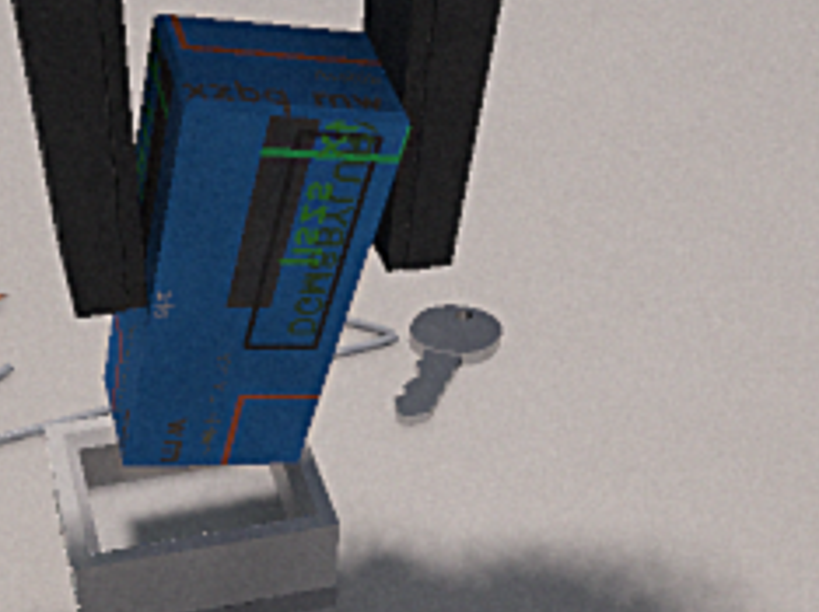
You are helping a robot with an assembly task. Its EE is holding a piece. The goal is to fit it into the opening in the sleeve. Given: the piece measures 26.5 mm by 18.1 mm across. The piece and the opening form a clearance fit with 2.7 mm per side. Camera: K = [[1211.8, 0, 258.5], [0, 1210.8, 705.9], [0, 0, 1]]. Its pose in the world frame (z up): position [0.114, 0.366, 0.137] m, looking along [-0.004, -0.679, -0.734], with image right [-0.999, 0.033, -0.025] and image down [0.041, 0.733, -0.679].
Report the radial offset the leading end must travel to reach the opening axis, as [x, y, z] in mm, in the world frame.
[2.4, -1.8, 0.3]
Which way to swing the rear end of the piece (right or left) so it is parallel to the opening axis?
left
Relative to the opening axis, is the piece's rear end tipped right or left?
right
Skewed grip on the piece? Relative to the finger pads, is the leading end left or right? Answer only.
left
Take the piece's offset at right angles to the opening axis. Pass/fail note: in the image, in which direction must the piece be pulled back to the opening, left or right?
Left
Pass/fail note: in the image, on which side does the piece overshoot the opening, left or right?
Right
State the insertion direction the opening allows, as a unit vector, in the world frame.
[0.03, -0.12, -0.99]
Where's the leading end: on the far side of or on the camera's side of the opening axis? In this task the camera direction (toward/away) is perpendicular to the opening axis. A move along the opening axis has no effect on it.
camera's side
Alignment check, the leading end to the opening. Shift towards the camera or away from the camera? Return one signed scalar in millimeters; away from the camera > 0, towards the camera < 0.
1.9
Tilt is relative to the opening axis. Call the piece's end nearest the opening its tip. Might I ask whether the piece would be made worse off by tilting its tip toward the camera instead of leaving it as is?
No
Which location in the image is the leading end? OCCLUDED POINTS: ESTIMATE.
(199, 425)
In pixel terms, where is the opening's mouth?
(187, 473)
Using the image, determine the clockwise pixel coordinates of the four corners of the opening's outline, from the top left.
(76, 440), (266, 409), (302, 507), (99, 542)
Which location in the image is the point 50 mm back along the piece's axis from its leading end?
(271, 113)
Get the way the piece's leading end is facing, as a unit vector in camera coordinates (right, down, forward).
[-0.21, 0.54, 0.81]
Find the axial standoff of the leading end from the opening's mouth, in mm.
11.4 mm
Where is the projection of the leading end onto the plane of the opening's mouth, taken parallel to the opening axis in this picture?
(202, 480)
